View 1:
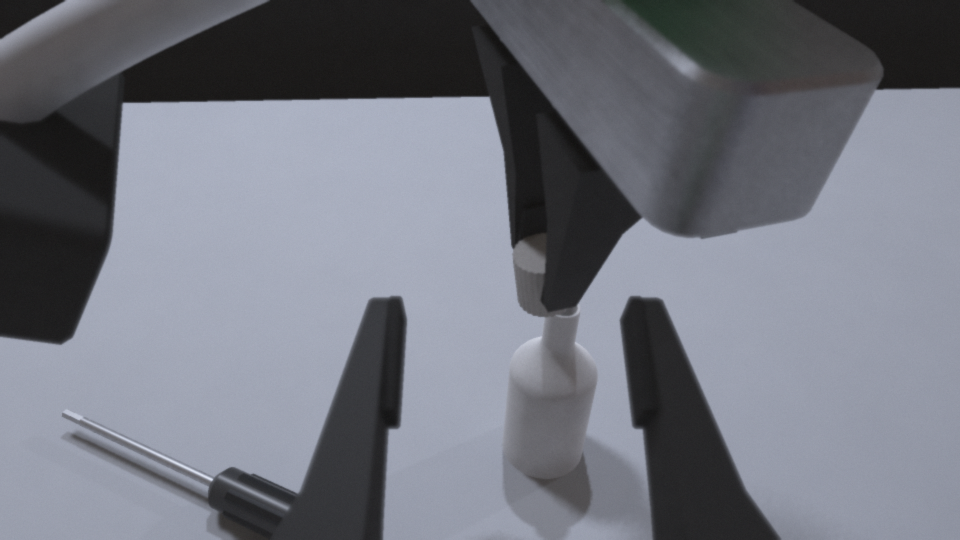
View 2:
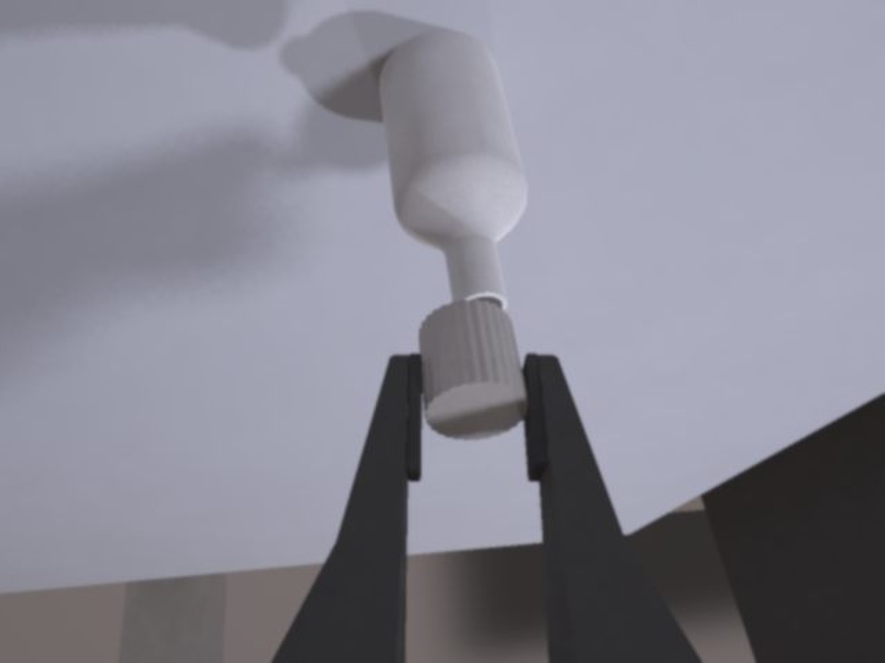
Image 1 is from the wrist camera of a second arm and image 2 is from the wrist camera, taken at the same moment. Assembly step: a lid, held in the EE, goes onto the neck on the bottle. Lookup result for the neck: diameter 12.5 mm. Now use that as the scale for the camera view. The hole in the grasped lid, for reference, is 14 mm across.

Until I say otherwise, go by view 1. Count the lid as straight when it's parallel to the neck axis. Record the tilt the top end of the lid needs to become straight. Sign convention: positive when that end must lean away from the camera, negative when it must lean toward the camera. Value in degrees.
8°

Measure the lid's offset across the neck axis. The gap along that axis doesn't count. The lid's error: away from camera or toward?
Toward the camera.

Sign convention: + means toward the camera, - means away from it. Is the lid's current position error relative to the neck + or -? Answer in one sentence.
The error is +.

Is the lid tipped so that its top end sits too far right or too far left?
left

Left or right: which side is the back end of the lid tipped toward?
Left

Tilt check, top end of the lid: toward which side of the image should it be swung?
Right

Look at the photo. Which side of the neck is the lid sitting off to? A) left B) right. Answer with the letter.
A

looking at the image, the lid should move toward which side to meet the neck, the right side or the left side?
the right side
